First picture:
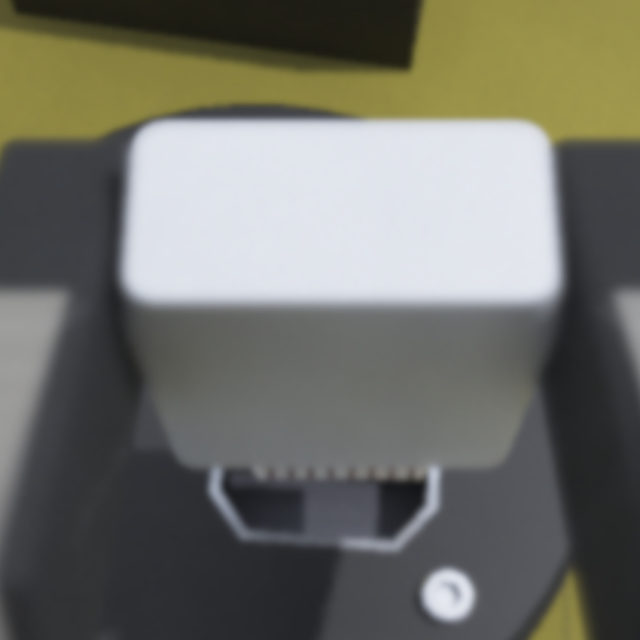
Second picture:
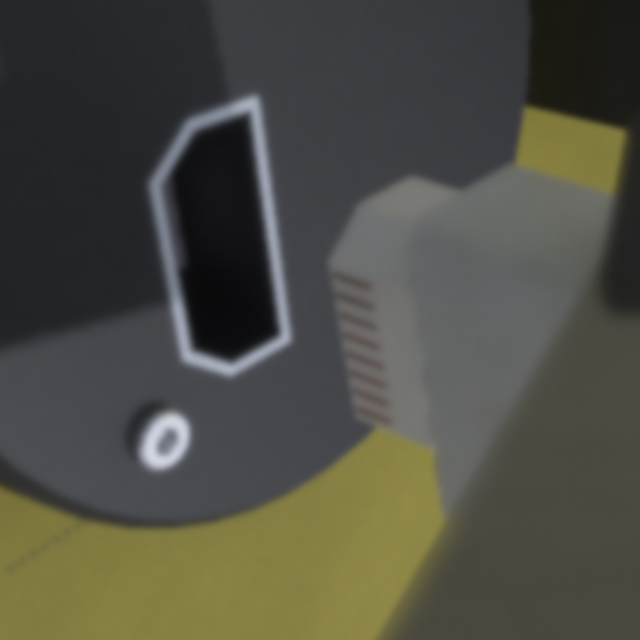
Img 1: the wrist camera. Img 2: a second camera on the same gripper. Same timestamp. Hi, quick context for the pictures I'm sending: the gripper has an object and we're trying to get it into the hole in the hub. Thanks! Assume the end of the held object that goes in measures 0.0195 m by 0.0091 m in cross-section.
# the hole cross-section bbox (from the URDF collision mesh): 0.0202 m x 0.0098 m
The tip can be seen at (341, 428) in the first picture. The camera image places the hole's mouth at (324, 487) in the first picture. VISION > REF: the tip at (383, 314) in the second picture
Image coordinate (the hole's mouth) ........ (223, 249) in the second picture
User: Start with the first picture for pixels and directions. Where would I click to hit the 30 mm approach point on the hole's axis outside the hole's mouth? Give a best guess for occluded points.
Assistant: (320, 359)
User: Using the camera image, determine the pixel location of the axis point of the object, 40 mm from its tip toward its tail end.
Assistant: (341, 225)
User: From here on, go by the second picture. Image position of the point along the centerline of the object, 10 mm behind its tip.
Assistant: (488, 353)
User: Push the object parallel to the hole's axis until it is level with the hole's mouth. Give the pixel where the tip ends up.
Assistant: (229, 265)
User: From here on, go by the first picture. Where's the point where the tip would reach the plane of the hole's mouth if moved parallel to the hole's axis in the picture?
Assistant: (340, 484)
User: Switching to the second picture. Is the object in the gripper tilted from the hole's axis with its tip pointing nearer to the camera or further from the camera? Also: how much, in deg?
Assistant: Further, 3 degrees
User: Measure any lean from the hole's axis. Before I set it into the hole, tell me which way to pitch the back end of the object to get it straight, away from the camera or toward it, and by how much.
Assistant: Away from the camera by 3°
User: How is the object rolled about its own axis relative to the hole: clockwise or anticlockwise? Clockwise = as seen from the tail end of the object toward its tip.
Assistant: Anticlockwise
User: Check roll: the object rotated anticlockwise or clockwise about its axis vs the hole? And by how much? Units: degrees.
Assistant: Anticlockwise, 4 degrees
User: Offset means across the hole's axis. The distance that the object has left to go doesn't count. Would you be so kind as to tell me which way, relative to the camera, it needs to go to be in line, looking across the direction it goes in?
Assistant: Toward the camera
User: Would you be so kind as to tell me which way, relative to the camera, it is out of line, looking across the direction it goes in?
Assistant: Away from the camera
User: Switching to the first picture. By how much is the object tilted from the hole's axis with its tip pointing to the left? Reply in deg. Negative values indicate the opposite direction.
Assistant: 0
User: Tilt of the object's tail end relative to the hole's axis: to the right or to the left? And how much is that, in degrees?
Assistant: 0 degrees
